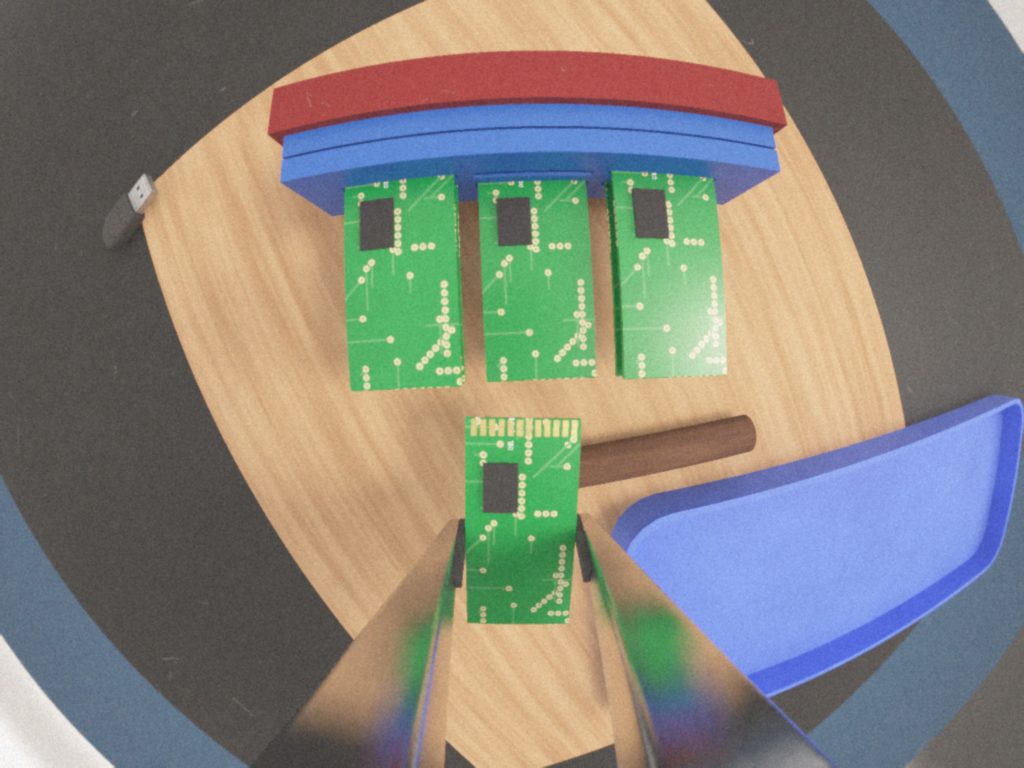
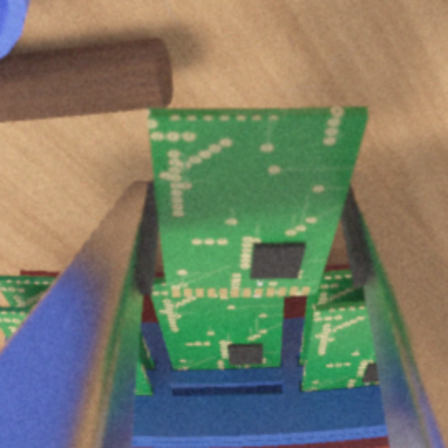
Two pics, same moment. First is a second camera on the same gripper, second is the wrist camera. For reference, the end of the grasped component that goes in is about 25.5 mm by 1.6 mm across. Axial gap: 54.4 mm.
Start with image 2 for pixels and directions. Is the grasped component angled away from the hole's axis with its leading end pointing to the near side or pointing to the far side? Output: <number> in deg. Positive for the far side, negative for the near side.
3
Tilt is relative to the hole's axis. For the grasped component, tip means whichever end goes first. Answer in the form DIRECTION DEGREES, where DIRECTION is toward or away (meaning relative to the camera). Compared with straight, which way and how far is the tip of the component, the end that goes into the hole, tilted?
away 3
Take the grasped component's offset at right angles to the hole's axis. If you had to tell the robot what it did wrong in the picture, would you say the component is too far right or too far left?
I'd say it's too far right.
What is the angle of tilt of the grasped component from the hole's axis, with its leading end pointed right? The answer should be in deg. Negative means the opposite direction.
-3
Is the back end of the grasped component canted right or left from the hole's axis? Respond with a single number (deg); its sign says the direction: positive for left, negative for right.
-3
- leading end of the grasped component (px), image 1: [523, 417]
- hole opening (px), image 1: [533, 173]
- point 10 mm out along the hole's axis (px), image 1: [536, 214]
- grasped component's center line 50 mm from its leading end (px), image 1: [518, 614]
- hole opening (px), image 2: [227, 389]
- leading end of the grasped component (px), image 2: [241, 293]
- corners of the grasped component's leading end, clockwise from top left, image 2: [168, 289], [314, 287], [315, 295], [167, 297]
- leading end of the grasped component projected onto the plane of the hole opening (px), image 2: [247, 388]
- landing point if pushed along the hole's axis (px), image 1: [512, 174]
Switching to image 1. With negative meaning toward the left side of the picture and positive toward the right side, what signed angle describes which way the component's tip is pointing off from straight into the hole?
+3°
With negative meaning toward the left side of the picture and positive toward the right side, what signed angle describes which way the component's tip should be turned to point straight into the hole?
-3°
